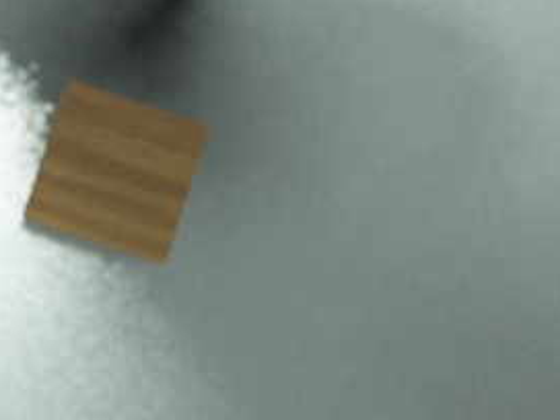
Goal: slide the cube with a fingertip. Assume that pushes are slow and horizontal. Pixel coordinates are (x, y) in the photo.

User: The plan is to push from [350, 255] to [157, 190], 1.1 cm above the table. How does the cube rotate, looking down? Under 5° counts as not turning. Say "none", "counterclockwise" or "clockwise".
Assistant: none
